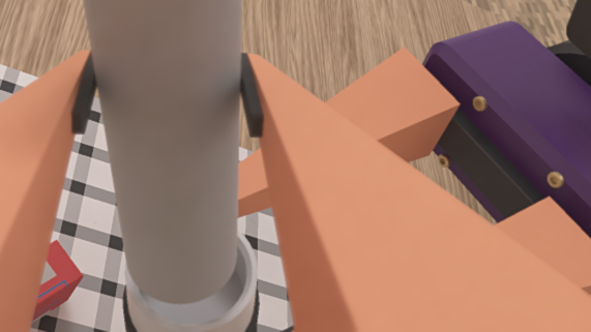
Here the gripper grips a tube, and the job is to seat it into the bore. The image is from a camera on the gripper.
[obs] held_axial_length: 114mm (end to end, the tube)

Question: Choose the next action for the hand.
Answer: Tilt the tube's back end 2° right, pivoting on its tip. Shift the tube 2.5 mm right and 2.6 mm farther from the camera. Then push it straight in.
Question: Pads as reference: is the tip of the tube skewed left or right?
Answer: Right
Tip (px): x=181, y=252
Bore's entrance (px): x=191, y=268
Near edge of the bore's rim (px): x=191, y=321
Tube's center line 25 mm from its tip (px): x=176, y=190
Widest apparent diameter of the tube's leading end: 111 px
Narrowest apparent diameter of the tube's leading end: 97 px
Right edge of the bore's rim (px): x=247, y=268
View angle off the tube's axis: 32°
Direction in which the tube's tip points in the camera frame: [0.03, 0.72, 0.69]
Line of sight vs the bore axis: 30°
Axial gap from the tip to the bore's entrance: 11.7 mm
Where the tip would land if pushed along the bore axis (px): x=181, y=277
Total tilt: 2°
